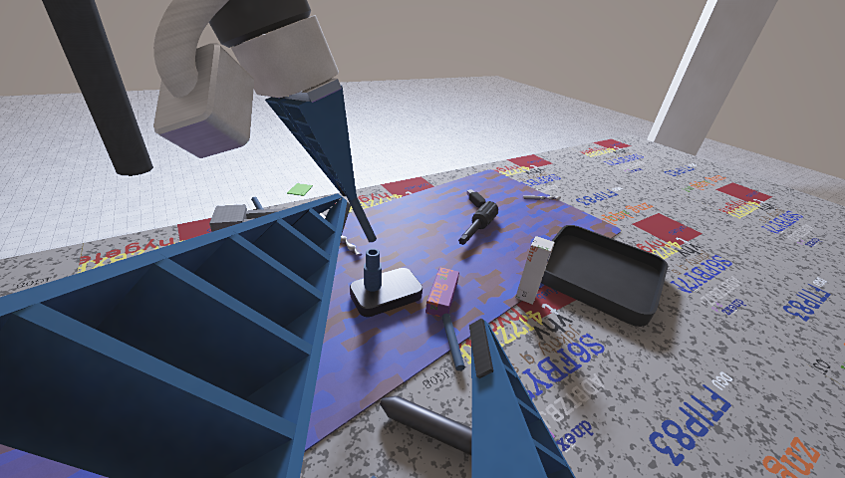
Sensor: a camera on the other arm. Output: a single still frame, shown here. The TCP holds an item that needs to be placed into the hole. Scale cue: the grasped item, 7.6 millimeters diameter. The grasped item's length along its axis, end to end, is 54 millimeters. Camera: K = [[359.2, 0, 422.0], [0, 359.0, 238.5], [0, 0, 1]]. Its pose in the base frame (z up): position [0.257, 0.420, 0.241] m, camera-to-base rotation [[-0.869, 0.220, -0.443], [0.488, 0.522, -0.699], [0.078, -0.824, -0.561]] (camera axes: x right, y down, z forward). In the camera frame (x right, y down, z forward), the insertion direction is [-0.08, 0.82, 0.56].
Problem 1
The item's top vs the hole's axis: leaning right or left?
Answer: left
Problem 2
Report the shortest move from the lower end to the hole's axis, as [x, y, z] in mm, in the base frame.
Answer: [-0.5, -0.8, 0.0]
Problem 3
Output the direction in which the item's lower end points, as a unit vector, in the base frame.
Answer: [-0.33, 0.15, -0.93]
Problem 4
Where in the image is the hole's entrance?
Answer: [372, 252]
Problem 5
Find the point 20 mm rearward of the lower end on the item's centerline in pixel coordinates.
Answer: [363, 221]
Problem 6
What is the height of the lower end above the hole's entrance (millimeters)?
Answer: 13.7
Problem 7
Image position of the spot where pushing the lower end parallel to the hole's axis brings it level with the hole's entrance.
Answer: [372, 252]
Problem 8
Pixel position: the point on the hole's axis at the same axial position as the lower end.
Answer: [372, 239]
